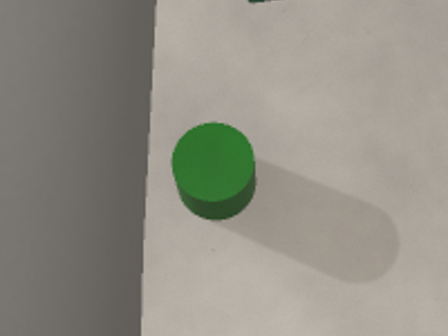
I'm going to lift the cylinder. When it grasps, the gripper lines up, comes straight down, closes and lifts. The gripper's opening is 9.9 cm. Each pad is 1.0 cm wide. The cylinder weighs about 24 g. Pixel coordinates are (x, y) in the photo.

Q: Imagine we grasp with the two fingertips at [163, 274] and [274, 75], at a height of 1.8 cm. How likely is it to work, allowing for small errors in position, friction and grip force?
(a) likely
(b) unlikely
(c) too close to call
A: a
